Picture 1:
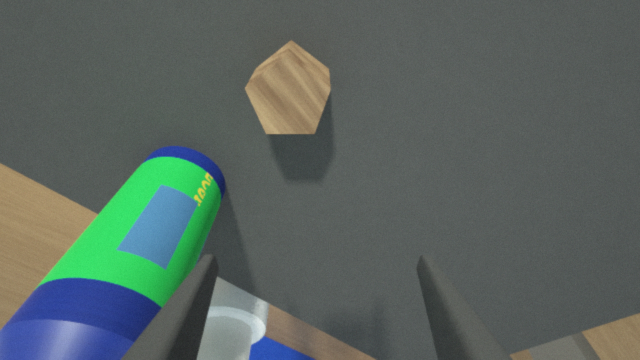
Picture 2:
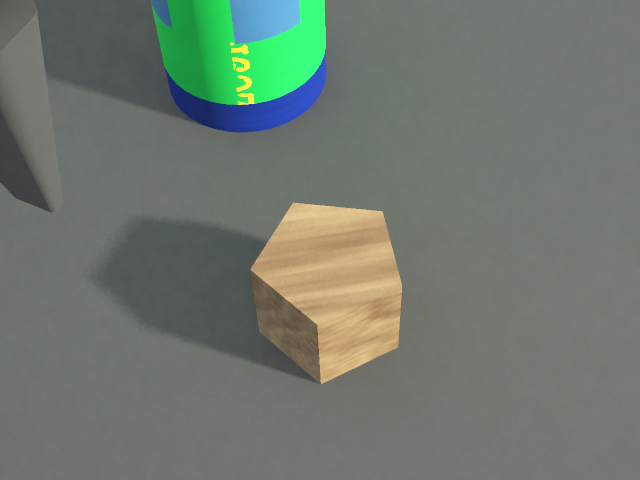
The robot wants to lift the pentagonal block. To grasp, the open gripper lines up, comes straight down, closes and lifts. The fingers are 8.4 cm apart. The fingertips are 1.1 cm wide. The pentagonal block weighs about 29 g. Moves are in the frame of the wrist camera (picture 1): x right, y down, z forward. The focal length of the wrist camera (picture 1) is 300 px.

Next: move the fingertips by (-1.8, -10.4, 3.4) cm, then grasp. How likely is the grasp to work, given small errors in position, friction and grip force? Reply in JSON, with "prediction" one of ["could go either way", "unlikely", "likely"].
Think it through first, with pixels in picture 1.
Open fingertips: (204, 47) and (363, 48)
Their height above the table: 2.2 cm
Way in: clear.
The fingers overlap it by 1.4 cm from their tips.
They only catch its edge, so the first finger pushes it aside.
Answer: {"prediction": "unlikely"}
